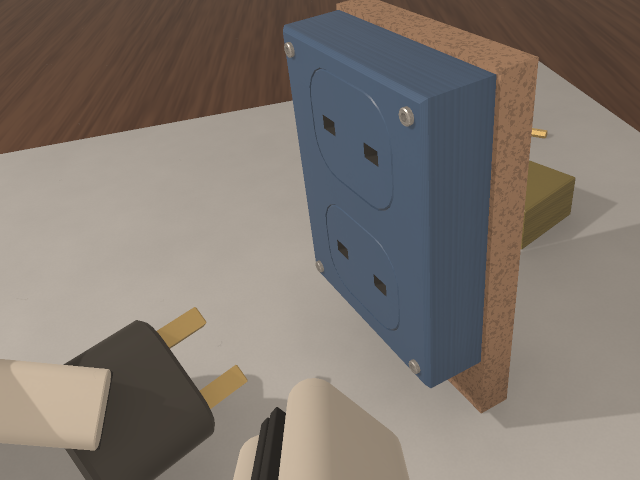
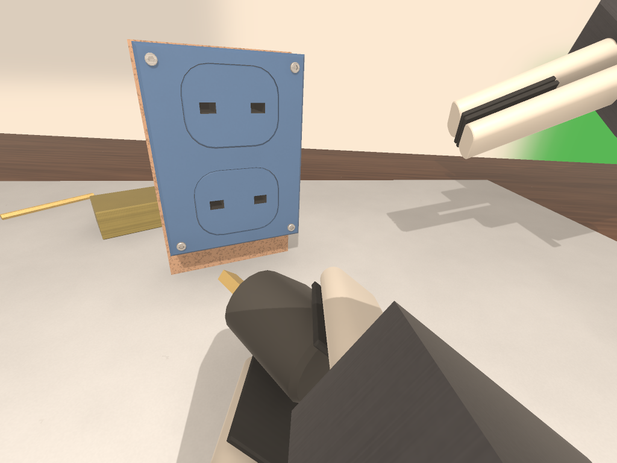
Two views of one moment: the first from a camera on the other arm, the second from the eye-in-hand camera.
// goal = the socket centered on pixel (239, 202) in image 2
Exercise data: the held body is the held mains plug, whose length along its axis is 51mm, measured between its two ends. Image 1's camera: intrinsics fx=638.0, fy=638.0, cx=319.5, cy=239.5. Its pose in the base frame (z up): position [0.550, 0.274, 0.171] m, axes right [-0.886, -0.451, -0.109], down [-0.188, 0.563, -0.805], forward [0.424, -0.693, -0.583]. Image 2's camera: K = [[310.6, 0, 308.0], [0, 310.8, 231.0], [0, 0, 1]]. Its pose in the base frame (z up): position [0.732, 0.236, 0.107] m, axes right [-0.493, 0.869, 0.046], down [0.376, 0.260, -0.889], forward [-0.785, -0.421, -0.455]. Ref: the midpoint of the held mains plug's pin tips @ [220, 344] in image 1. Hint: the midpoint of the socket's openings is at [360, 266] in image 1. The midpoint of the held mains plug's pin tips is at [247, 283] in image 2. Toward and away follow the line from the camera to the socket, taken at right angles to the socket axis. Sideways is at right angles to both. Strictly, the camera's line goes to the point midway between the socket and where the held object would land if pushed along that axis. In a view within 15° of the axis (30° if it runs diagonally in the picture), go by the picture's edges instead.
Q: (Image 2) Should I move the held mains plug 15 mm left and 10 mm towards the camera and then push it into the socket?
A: No. That move goes the wrong way. Tilt the held mains plug's rear end 14° left and 6° towards the camera, pivoting on its leading end. Turn it 40° counterclockwise, as seen from its rear end. Shift the held mains plug 15 mm right and 10 mm towards the camera. Then push it straight in.

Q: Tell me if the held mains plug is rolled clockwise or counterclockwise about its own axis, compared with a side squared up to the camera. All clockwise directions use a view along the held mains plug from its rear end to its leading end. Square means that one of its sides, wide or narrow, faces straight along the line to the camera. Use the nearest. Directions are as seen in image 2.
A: Counterclockwise
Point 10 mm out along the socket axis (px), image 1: [332, 279]
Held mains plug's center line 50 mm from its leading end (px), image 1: [73, 446]
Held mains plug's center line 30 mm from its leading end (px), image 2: [295, 326]
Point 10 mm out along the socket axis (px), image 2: [244, 209]
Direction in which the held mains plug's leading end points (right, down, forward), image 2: [-0.66, -0.36, 0.66]
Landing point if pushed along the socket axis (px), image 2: [221, 232]
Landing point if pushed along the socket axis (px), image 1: [348, 287]

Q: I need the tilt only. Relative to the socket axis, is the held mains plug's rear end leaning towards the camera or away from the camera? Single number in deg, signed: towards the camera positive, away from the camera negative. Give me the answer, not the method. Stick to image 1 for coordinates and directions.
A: 11

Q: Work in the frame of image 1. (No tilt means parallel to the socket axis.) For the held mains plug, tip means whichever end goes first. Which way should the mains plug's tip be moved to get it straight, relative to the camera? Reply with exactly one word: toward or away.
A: toward
